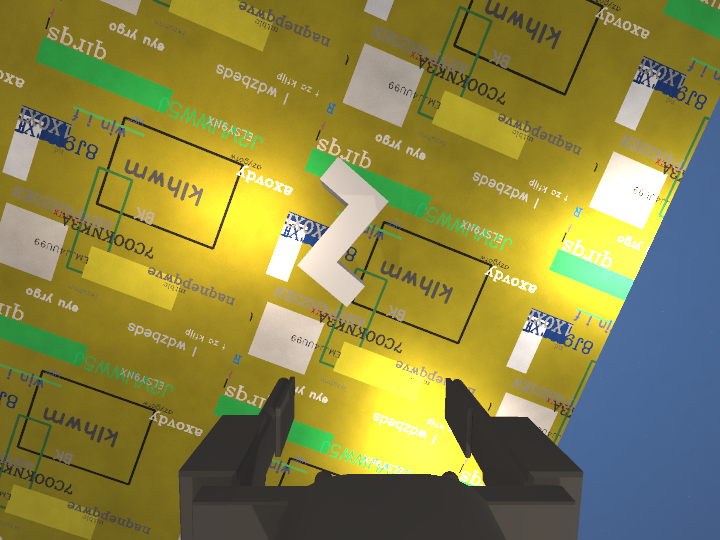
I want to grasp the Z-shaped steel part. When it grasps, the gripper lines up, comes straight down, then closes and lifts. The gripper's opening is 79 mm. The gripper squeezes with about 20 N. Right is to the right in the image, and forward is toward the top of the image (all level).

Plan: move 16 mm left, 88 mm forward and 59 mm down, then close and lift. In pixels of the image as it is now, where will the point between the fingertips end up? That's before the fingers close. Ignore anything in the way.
[343, 233]

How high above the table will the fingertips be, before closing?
16 mm

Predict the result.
It's held firmly, and lifts cleanly.

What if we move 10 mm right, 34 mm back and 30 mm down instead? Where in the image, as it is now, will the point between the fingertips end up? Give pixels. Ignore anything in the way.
[383, 422]

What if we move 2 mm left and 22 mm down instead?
[364, 377]

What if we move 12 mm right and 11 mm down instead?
[390, 386]

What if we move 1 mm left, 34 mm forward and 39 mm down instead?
[366, 315]
